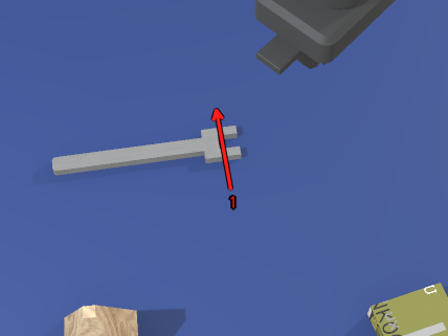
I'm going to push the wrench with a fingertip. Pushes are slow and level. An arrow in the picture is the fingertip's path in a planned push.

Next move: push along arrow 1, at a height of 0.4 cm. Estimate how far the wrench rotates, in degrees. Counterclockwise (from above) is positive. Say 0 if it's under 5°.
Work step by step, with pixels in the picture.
The push goes from (230, 188) to (216, 110).
In the picture, it goes mostly up.
The center of mass is at (155, 153).
The push's line passes right of the center of mass.
Pushing up, right of the center of mass, turns it counterclockwise.
Answer: 34
